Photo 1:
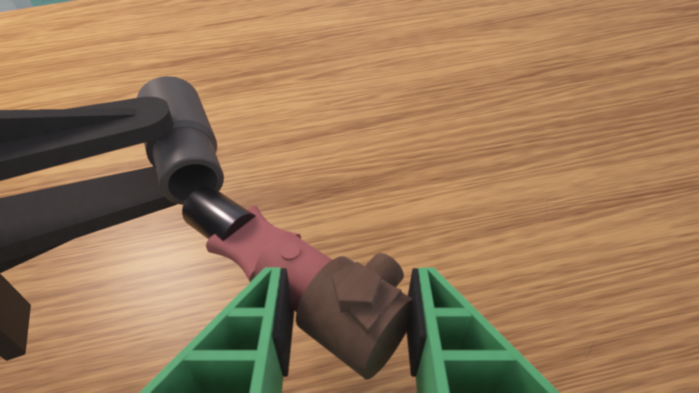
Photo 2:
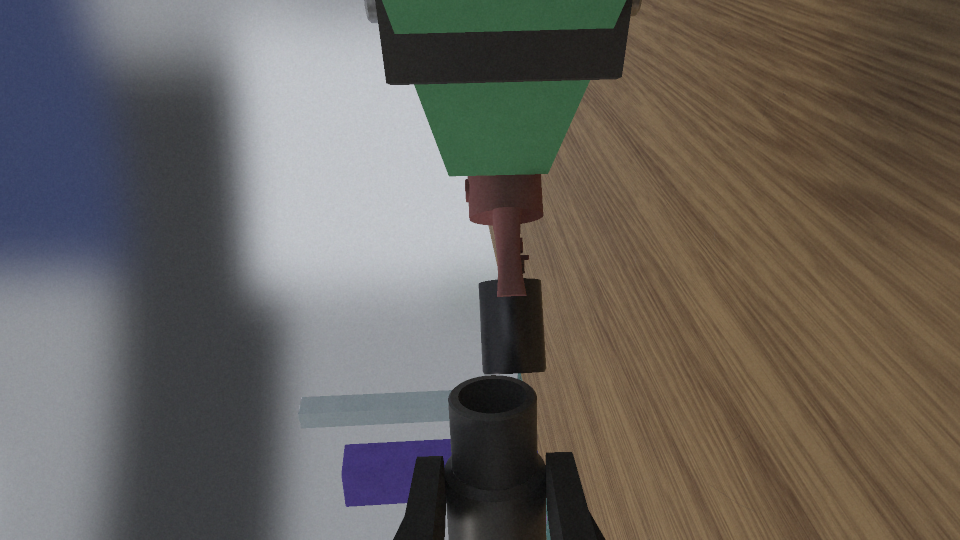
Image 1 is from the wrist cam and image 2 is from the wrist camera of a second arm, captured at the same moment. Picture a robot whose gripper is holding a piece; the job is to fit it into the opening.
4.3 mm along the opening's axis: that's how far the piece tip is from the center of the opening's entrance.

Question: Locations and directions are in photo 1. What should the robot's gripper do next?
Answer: Tilt the piece's rear end 26.4° to the left, pivoting on its tip. Move the piece 4.0 mm toward the viewer. Then push it straight in.
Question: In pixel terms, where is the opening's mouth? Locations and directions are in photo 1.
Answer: (193, 183)
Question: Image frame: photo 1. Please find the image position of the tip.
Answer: (200, 205)
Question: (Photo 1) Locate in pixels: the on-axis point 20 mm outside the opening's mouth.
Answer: (210, 238)
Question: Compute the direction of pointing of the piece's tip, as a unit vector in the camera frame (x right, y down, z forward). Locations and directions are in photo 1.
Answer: [-0.78, -0.43, 0.45]
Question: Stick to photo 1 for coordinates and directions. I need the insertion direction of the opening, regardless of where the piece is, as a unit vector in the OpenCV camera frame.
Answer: [-0.42, -0.64, 0.64]
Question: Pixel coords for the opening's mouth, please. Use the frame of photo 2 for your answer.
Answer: (492, 395)
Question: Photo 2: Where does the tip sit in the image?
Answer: (514, 372)
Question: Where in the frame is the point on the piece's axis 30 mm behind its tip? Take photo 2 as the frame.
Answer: (505, 204)
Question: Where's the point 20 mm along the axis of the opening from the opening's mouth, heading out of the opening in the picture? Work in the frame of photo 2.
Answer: (488, 288)
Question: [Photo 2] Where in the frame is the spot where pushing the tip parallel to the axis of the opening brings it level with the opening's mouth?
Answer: (515, 394)
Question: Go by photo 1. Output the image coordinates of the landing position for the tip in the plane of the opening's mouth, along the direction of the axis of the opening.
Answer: (196, 194)
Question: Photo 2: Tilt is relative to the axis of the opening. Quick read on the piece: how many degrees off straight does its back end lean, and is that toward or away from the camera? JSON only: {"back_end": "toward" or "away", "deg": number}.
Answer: {"back_end": "away", "deg": 26.5}
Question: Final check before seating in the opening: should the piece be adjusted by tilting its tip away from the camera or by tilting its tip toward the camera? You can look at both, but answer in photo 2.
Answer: It should be adjusted by tilting its tip 26.5° away from the camera.
